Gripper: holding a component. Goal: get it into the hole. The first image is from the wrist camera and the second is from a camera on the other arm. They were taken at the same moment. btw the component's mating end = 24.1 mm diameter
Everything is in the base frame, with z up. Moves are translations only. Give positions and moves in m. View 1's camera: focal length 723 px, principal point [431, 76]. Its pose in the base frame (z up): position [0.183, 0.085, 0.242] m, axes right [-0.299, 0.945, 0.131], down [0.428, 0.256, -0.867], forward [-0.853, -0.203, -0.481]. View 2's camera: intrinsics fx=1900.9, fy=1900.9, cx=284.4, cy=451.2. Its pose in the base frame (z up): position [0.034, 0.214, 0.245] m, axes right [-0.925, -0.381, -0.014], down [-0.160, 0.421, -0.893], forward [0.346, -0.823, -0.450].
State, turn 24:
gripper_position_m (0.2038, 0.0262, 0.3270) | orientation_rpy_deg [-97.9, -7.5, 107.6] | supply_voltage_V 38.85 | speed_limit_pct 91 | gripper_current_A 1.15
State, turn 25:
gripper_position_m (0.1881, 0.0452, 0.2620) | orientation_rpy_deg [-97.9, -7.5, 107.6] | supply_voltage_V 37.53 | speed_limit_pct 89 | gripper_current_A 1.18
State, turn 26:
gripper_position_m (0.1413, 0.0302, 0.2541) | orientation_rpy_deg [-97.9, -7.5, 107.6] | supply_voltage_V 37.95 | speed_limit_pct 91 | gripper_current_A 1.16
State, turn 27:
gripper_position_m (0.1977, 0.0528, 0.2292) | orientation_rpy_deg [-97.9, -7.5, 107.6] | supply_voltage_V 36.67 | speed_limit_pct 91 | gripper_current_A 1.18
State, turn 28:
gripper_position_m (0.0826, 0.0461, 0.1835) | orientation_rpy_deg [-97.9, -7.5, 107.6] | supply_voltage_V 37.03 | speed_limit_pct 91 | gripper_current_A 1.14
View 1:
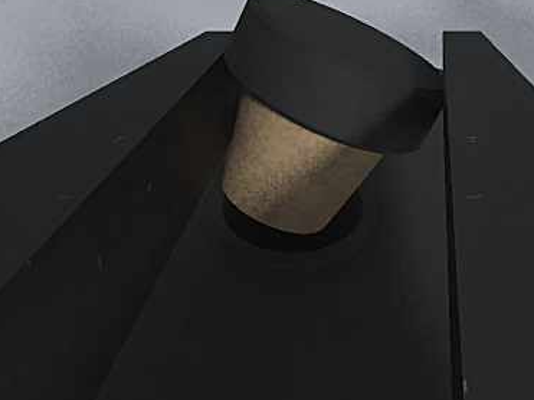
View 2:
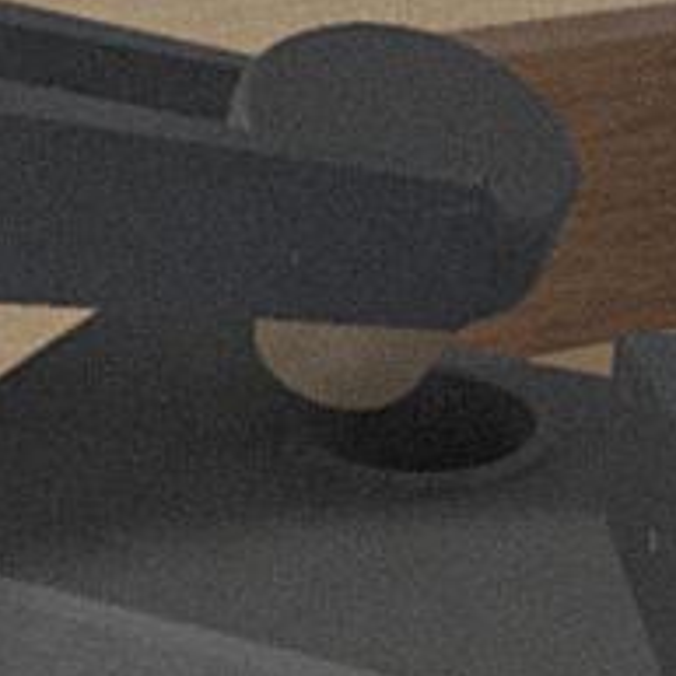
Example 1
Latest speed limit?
91%
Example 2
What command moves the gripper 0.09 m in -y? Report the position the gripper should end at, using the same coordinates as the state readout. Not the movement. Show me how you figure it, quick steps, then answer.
Now at (0.0826, 0.0461, 0.1835)
Move by (0.0000, -0.0900, 0.0000)
x: 0.0826 + 0.0000 = 0.0826
y: 0.0461 - 0.0900 = -0.0439
z: 0.1835 + 0.0000 = 0.1835
So: (0.0826, -0.0439, 0.1835)
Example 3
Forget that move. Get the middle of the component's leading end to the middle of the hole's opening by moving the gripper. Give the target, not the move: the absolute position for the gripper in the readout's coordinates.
(0.0738, 0.0452, 0.1759)
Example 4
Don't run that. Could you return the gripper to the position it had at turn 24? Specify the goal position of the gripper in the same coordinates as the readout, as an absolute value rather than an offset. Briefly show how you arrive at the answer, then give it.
Now at (0.0826, 0.0461, 0.1835)
Move by (0.1212, -0.0199, 0.1435)
x: 0.0826 + 0.1212 = 0.2038
y: 0.0461 - 0.0199 = 0.0262
z: 0.1835 + 0.1435 = 0.3270
So: (0.2038, 0.0262, 0.3270)
